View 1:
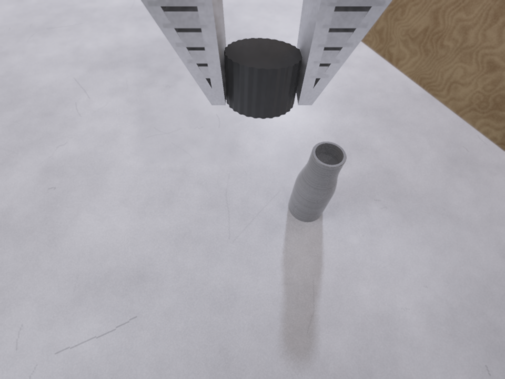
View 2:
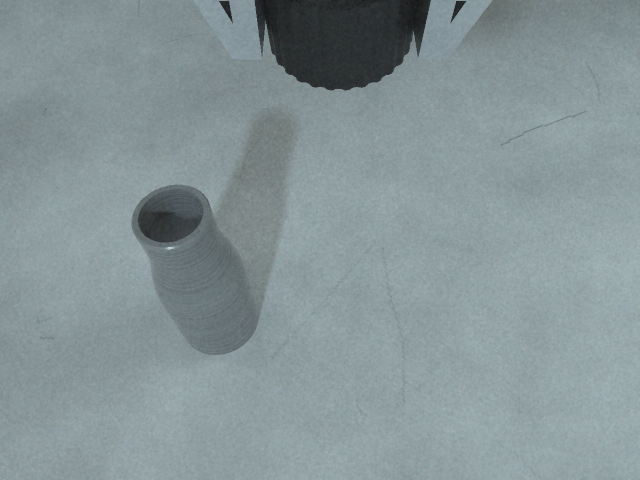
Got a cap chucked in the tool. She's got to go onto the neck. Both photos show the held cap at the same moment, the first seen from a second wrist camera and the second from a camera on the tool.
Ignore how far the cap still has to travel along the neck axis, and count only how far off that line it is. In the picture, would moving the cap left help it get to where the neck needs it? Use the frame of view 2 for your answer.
Yes

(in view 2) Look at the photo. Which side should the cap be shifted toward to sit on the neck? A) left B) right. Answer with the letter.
A

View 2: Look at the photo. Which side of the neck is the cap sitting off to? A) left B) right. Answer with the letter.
B

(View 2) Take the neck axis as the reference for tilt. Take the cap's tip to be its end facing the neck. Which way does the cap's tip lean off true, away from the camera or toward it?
Away

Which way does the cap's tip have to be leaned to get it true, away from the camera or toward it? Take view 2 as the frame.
Toward

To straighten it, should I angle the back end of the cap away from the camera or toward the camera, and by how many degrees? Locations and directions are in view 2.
Away from the camera, 8 degrees

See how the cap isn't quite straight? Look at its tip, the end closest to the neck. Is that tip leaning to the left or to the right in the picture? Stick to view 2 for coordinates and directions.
Right

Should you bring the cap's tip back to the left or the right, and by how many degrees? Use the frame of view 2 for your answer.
The left, 3°

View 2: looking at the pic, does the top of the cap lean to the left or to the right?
left
